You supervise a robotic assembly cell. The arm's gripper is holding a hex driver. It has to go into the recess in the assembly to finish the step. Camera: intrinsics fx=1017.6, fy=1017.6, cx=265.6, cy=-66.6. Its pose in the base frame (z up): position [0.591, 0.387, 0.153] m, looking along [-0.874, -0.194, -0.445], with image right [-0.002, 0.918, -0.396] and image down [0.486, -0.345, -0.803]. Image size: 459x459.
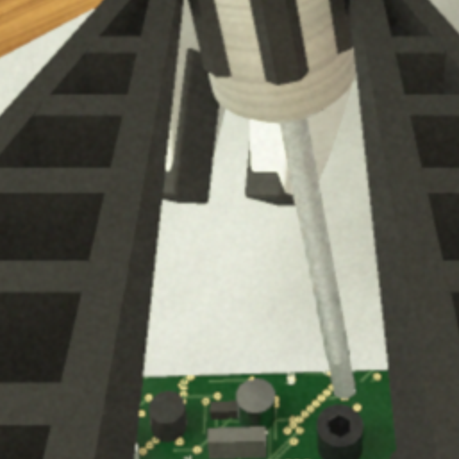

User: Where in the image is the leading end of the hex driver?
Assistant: [344, 390]
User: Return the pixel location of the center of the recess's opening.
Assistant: [339, 425]
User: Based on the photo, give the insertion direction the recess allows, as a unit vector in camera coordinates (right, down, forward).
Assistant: [0.04, 0.87, 0.48]
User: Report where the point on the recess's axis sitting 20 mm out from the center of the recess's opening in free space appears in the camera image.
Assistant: [339, 352]
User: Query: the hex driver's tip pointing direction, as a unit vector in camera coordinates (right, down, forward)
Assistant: [0.16, 0.86, 0.48]
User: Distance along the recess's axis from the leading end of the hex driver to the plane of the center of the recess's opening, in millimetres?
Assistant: 9 mm
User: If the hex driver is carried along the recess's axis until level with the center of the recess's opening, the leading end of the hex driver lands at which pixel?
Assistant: [344, 421]
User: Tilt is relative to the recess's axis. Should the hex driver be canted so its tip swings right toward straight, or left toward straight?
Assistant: Left
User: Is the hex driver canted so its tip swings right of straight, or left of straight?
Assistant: Right
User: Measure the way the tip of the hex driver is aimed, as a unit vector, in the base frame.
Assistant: [0.00, -0.24, -0.97]
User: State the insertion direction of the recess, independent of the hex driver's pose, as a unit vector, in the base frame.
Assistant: [0.00, -0.36, -0.93]
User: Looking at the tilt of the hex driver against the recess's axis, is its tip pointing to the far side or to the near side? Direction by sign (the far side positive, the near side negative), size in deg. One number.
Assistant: 1
